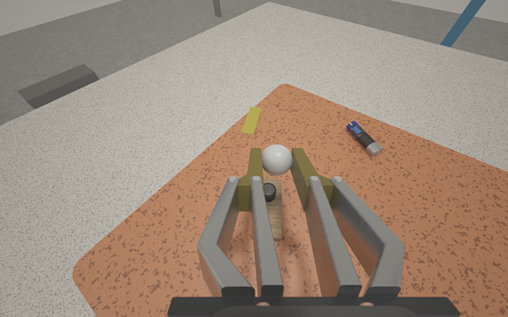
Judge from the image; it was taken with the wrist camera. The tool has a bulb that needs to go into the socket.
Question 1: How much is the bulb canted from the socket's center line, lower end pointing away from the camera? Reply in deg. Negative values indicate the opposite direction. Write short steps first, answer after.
Lower end at (272, 170)
30 mm back along its center line: (276, 160)
If it were straight, that would be at (273, 152)
The difference has a component of 7.1 px toward the camera
At about 0.88 px/mm, that's 7.1 / 0.88 = 8.1 mm
Its top leans asin(8.1 / 30) = 16° that way, so its lower end points away from the camera
=> 16
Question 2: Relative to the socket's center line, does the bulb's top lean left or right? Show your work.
Lower end at (272, 170)
30 mm back along its center line: (276, 160)
If it were straight, that would be at (273, 152)
The difference has a component of 3.1 px right
At about 1.11 px/mm, that's 3.1 / 1.11 = 2.8 mm
Its top leans asin(2.8 / 30) = 5° that way, so its lower end points left
=> Right
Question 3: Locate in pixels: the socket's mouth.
(268, 189)
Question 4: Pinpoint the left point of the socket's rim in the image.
(262, 188)
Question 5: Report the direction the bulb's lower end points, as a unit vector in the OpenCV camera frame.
[-0.04, 0.34, 0.94]
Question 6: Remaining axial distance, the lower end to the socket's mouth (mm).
Hard to tell from this far: probably 27 to 53 mm. A closer look would help.
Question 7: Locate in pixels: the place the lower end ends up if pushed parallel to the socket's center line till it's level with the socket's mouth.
(269, 190)
